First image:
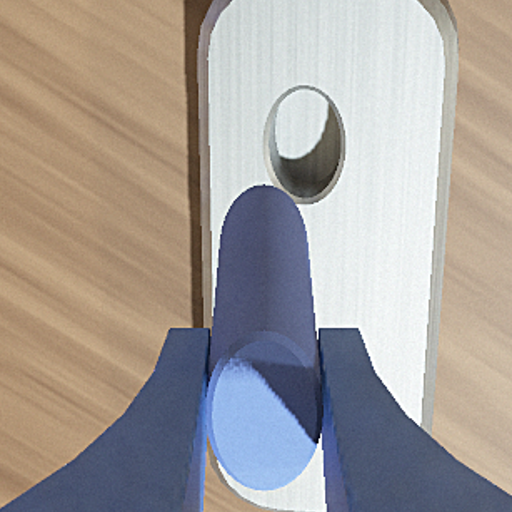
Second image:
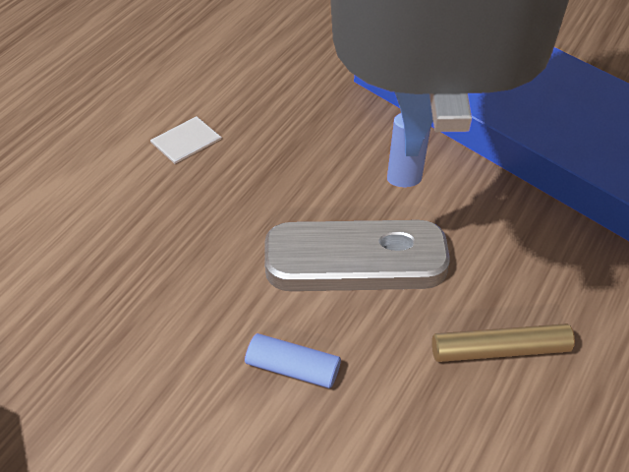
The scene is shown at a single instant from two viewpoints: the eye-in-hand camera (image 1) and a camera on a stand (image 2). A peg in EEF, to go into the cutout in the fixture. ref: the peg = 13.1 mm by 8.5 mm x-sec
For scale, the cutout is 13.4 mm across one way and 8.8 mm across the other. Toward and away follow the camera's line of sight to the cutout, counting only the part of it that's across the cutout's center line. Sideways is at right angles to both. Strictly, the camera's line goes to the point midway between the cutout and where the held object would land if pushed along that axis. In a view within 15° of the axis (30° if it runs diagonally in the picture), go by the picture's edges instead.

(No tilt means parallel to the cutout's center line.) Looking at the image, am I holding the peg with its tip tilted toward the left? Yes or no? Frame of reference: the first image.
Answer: Yes
